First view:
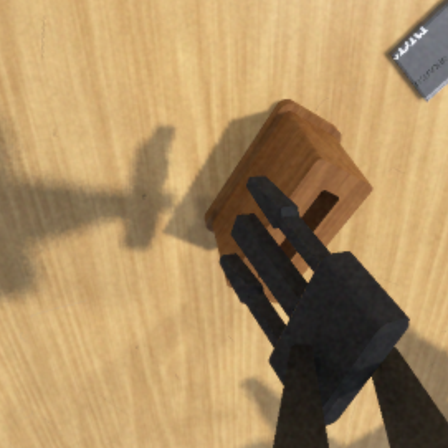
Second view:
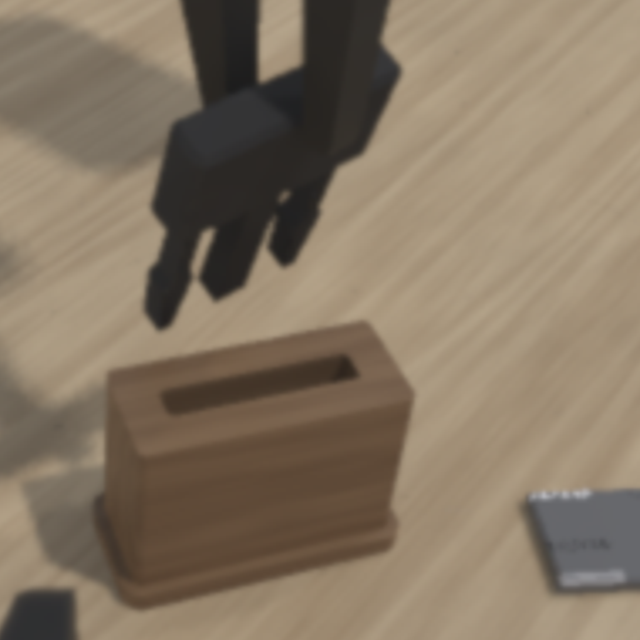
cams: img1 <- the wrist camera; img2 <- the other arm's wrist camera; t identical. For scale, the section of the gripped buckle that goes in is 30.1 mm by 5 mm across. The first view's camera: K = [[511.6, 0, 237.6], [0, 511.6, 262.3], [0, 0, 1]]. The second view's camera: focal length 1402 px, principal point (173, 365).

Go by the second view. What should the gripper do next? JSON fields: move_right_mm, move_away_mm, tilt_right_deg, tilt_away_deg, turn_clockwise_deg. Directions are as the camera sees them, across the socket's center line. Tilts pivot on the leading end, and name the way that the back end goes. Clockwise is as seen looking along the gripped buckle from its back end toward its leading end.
{"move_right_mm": 7.6, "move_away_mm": -17.1, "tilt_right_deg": -9, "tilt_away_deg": 18, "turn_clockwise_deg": 18}

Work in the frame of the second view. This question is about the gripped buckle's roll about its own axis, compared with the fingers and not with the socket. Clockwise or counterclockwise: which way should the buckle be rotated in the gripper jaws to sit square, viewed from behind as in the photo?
Counterclockwise

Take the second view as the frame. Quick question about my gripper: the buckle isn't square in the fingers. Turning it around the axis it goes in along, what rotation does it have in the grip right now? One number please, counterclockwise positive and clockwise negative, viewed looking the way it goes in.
-19°
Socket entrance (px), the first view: (296, 238)
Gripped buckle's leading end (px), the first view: (241, 222)
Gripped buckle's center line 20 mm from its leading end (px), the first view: (283, 279)
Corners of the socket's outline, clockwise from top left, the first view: (323, 188), (340, 197), (273, 282), (256, 276)
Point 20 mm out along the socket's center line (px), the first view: (319, 287)
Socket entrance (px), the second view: (260, 384)
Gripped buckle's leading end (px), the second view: (220, 285)
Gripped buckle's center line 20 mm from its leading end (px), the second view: (246, 214)
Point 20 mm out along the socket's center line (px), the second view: (272, 282)
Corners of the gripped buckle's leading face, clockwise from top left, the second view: (140, 309), (279, 239), (296, 262), (158, 333)
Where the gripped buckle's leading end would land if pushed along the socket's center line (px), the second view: (218, 306)
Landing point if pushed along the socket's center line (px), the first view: (238, 212)
